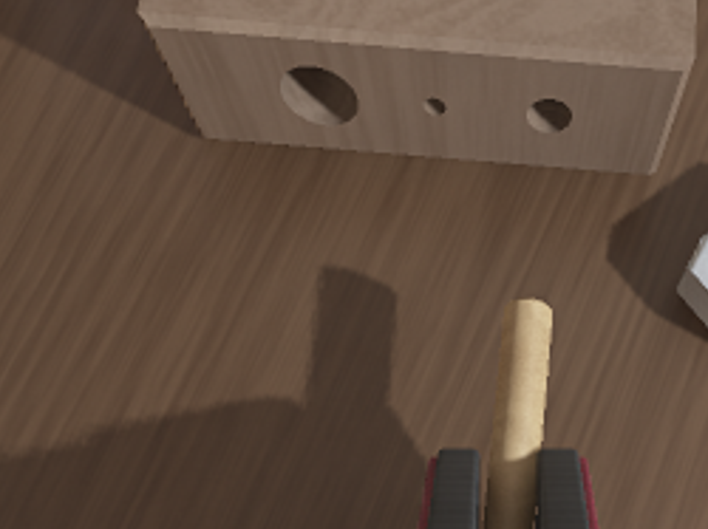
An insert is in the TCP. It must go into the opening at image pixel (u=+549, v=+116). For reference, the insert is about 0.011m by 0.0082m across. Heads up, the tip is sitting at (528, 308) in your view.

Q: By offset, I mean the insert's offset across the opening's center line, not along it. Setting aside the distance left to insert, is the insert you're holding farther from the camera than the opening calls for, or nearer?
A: Nearer
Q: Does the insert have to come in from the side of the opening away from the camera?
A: No
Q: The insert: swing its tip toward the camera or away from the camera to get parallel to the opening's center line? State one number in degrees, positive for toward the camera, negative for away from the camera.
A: -2
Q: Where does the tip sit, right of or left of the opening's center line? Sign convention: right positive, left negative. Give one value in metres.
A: -0.001
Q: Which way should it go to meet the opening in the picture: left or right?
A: Right
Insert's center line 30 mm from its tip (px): (512, 482)
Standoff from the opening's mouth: 0.042 m
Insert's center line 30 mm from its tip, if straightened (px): (515, 481)
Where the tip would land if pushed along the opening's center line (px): (545, 90)
